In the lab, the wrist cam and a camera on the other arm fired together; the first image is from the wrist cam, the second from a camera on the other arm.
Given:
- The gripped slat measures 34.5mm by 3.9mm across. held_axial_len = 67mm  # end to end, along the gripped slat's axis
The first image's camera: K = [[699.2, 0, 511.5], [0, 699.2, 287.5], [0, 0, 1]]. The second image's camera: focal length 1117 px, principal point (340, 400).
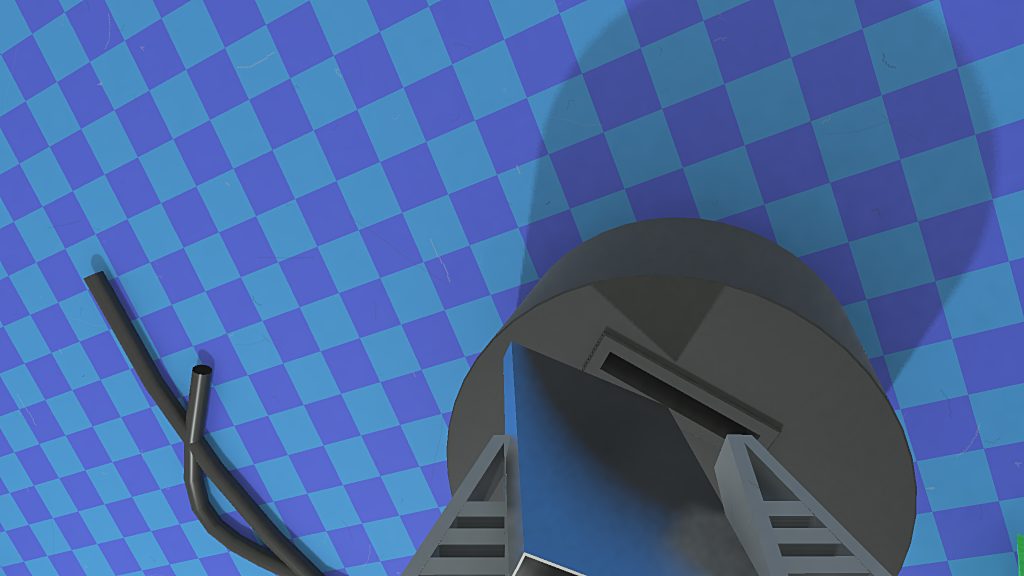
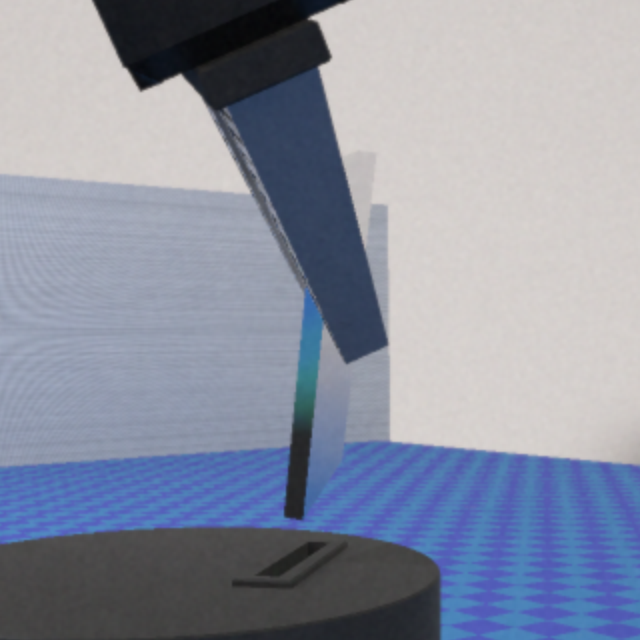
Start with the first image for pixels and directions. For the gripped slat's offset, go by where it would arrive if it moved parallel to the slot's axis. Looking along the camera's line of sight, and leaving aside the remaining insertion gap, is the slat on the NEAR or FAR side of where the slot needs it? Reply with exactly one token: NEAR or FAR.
NEAR

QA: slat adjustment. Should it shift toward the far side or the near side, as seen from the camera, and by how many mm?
Far side, 4 mm

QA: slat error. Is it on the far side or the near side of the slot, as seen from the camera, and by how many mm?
Near side, 4 mm

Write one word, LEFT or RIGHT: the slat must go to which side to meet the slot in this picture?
RIGHT

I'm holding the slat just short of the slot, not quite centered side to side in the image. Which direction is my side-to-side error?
Leftward.

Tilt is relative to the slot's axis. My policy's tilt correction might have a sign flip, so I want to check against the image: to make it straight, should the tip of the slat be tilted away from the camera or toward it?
The tip should be tilted toward the camera.

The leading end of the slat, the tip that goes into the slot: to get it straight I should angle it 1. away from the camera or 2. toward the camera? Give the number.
2

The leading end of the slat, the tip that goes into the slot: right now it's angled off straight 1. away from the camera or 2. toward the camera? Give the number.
1

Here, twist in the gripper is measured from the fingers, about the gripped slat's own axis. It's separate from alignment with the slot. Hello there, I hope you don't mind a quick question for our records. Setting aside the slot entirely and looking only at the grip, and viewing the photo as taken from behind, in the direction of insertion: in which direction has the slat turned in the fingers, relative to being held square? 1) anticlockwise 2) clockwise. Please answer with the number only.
2

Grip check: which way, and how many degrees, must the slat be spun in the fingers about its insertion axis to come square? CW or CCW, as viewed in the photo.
CCW 23°

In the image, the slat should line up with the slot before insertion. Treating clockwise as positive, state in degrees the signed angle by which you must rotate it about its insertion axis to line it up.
+2°

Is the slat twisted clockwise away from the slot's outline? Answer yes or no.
No

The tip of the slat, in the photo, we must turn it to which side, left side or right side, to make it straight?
right

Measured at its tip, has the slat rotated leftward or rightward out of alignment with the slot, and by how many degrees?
Leftward, 16°

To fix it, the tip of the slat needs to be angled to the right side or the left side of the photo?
It needs to be angled to the right side.
